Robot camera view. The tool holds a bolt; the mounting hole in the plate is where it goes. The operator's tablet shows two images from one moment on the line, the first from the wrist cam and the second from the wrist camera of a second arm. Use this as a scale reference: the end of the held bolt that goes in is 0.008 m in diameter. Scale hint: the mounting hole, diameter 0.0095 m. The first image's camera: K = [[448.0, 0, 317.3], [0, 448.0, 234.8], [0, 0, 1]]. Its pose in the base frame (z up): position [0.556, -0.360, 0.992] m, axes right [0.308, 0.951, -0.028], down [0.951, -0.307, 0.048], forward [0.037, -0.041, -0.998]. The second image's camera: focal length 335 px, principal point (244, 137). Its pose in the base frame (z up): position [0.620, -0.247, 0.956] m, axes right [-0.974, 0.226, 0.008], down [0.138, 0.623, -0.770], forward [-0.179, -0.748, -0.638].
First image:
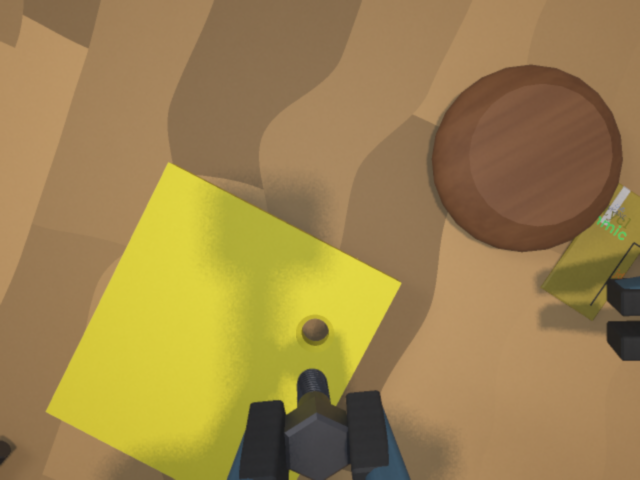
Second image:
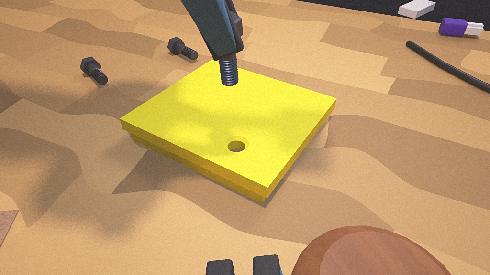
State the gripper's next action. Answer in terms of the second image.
Swing the bolt's rear end 4° right and 4° away from the camera, pivoting on its tip. Move the bolt 2.6 mm right. Then push it straight in.
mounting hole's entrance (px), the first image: (315, 333)
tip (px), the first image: (311, 382)
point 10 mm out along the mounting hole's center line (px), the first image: (314, 342)
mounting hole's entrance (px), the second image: (236, 143)
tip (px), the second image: (230, 81)
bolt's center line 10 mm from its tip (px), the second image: (228, 62)
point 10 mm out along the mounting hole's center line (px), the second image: (236, 128)
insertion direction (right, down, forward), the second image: [-0.01, 0.77, 0.64]
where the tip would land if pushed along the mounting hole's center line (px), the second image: (231, 143)
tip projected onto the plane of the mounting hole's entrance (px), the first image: (316, 341)

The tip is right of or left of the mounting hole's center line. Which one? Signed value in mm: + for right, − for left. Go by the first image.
0.8

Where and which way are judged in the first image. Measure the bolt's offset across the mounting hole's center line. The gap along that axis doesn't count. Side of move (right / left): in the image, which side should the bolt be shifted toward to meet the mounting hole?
Left

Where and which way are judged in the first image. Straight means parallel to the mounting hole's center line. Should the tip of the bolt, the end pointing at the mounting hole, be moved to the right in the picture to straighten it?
Yes

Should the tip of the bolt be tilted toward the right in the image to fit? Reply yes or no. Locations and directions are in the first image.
yes
